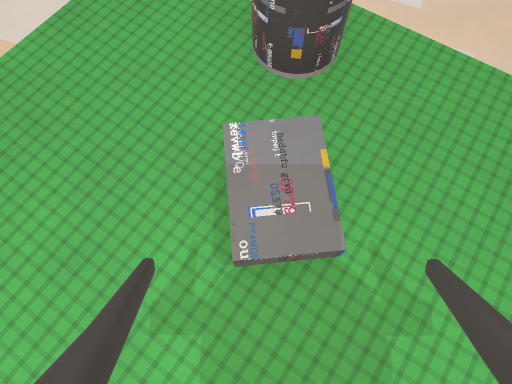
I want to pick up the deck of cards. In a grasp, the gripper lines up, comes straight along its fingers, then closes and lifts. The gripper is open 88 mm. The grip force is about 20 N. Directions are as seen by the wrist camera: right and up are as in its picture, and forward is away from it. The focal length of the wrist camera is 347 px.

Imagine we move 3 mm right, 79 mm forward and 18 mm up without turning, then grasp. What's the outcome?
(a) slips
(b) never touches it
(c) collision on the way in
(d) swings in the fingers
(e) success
b

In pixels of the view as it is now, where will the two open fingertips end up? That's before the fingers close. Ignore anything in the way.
(200, 201) and (360, 201)

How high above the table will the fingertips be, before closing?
25 mm
